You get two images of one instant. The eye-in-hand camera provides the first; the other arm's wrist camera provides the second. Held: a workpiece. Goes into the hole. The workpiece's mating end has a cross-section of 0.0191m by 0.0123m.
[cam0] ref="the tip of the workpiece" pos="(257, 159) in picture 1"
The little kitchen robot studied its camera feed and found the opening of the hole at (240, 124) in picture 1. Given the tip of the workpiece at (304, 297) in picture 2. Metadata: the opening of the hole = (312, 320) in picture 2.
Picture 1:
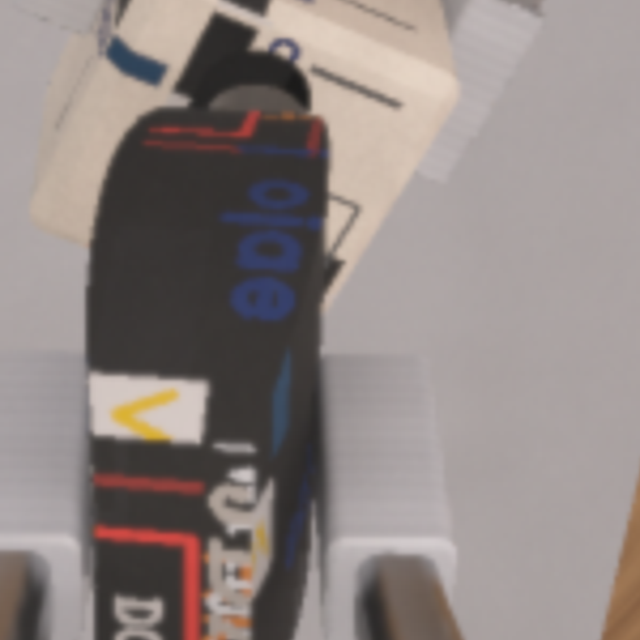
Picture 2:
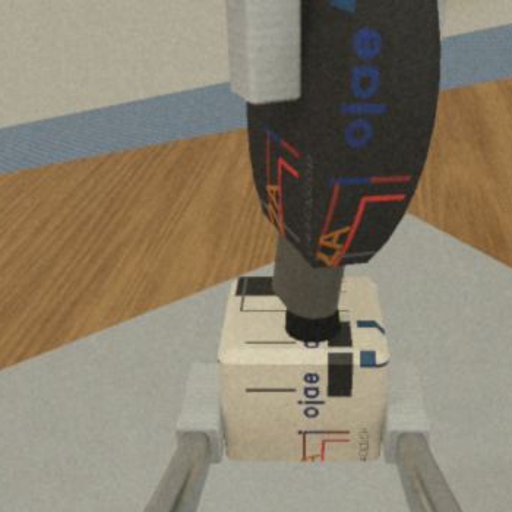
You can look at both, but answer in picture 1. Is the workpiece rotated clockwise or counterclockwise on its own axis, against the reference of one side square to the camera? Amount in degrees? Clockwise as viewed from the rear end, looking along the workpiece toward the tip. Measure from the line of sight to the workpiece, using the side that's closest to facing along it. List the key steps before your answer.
Across its tip, its midline runs from (203, 156) to (310, 162)
Square to the camera, that would run from (204, 149) to (309, 169)
So it's rolled about 9° counterclockwise
Answer: 9° counterclockwise
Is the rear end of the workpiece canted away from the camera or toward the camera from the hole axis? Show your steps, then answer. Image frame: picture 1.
Tip at (257, 159)
50 mm back along its center line: (203, 426)
If it were straight, that would be at (266, 452)
The difference has a component of 24.7 px toward the camera
At about 8.79 px/mm, that's 24.7 / 8.79 = 2.8 mm
Its rear end leans asin(2.8 / 50) = 3° that way, so its tip points away from the camera
Answer: toward
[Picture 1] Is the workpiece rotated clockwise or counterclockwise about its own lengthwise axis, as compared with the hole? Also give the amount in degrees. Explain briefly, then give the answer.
Across its tip, its midline runs from (203, 156) to (310, 162)
Matched to the hole, that would run from (209, 136) to (304, 182)
So it's rolled about 25° counterclockwise
Answer: 25° counterclockwise
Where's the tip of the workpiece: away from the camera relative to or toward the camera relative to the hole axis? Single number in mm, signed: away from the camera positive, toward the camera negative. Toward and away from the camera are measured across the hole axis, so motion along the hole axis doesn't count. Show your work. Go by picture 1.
Picture 1: tip at (257, 159), hole at (240, 124)
Picture 2: tip at (304, 297), hole at (312, 320)
Let g be the gap along the axis, d the offset away from picture 1's camera, and s the offset to the right in picture 1
s ≈ 1.7 mm
In picture 1 it looks 3.8 mm out along the axis: 0.5 g + 0.86 d - 0.01 s = 3.8
In picture 2 it looks 5.1 mm out along the axis: 0.85 g + 0.46 d - 0.25 s = 5.1
Solving: g = 6.0 mm, d = 1.0 mm
Answer: 1.0
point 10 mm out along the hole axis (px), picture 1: (241, 171)
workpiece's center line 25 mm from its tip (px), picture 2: (319, 194)
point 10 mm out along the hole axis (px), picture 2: (312, 282)
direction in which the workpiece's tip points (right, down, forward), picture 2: [-0.12, 0.82, 0.56]
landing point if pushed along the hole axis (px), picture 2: (304, 319)
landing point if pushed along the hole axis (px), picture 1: (256, 132)
